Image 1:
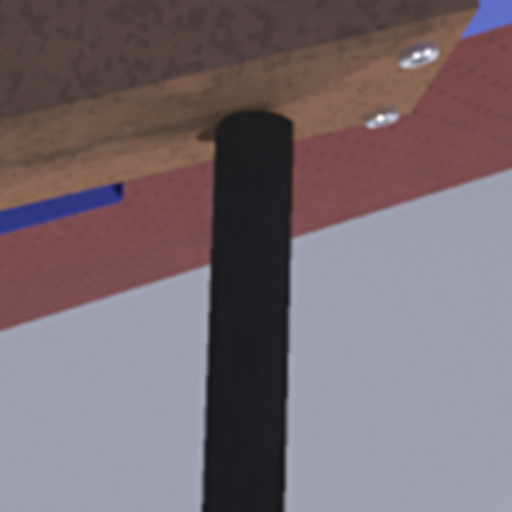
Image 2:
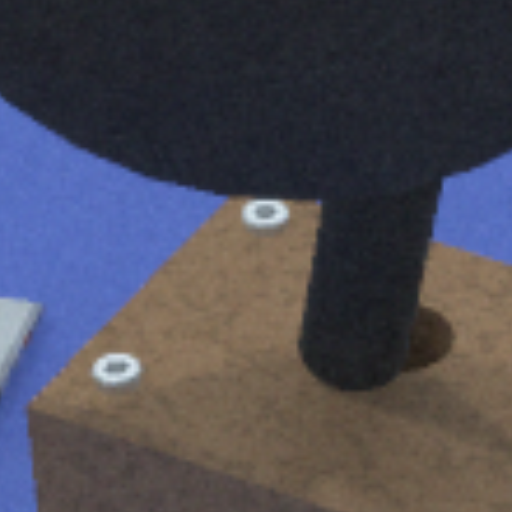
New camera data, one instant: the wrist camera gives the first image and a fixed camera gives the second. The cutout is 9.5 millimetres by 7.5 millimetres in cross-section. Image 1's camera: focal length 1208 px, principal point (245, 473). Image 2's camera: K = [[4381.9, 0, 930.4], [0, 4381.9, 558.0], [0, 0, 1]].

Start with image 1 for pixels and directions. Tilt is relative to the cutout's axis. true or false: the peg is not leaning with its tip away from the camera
false
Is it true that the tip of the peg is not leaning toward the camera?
Yes
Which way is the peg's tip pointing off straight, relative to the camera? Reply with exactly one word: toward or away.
away
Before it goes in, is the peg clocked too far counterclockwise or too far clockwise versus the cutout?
clockwise
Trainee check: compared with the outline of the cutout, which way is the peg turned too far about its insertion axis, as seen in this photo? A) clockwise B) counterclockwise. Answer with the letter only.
A
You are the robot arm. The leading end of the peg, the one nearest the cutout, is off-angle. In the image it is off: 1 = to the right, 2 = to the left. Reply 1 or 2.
1
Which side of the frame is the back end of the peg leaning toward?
Left
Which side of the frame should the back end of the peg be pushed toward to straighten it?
Right
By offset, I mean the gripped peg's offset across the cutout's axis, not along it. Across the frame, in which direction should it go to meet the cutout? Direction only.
left
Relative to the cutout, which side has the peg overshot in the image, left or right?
Right
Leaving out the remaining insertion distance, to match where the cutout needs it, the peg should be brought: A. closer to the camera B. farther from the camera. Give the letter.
B
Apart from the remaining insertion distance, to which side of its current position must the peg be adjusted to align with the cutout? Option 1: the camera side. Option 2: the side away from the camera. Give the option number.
2
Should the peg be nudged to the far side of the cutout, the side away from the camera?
Yes
